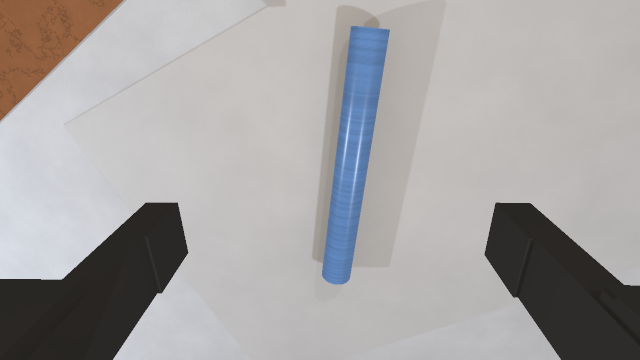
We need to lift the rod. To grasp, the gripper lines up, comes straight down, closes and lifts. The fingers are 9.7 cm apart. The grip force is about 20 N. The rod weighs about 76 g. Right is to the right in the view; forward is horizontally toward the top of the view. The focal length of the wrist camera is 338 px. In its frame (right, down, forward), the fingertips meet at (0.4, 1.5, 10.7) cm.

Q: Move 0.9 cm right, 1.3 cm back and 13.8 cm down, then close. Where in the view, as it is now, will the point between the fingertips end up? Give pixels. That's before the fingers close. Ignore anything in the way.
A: (345, 139)

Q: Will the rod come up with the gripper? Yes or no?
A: Yes

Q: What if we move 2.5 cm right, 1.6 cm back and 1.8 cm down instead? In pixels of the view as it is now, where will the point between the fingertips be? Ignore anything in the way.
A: (398, 239)

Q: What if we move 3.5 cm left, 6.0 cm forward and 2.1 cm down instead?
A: (222, 22)

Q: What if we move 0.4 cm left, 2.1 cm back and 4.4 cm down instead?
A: (323, 215)

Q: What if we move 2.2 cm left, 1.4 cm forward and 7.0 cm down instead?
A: (288, 126)

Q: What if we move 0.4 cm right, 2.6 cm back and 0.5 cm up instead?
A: (343, 302)

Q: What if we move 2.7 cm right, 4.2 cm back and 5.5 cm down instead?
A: (383, 242)

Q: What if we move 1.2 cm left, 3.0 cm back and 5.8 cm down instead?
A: (309, 217)

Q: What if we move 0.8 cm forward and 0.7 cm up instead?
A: (334, 216)
